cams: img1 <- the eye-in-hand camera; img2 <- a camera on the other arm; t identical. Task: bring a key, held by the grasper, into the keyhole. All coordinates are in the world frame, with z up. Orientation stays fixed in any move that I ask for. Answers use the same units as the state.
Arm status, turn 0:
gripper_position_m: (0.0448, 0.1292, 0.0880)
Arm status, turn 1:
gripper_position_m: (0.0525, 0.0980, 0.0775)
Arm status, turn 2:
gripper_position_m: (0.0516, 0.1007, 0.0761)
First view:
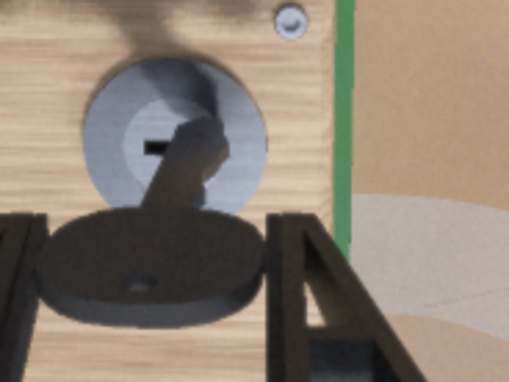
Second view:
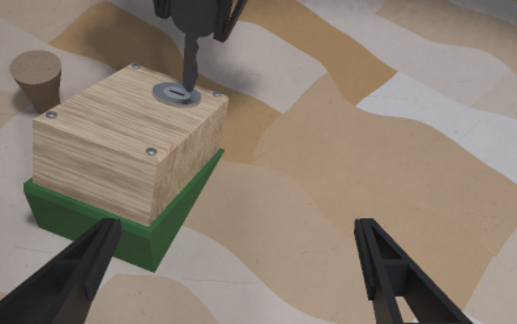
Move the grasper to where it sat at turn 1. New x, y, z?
(0.0525, 0.0980, 0.0775)

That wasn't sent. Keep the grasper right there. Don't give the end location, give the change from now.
(0.0000, 0.0000, 0.0000)
